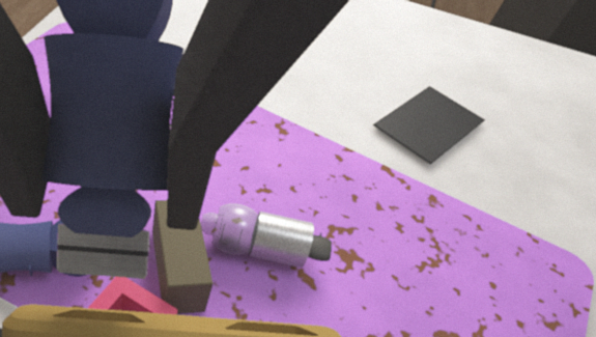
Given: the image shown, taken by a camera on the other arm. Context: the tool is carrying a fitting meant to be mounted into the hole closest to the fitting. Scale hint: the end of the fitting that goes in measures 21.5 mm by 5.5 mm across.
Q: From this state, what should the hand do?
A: It's lined up and straight, so guide it straight in.
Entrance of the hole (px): [100, 315]
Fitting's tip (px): [103, 273]
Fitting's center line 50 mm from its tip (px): [113, 55]
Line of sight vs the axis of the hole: 71 deg
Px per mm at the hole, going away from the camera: 1.4
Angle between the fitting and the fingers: 50 deg
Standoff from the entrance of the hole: 11 mm
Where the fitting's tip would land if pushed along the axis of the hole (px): [101, 315]
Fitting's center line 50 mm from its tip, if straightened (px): [112, 55]
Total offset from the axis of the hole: 0 mm
